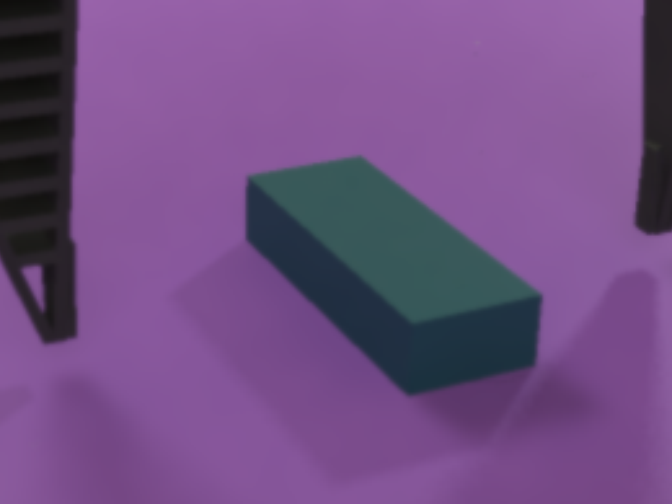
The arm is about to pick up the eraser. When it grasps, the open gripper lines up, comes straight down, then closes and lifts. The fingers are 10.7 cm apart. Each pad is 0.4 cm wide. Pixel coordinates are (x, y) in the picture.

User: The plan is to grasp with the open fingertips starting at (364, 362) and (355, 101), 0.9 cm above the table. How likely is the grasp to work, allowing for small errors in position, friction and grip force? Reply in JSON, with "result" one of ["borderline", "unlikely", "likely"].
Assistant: {"result": "borderline"}
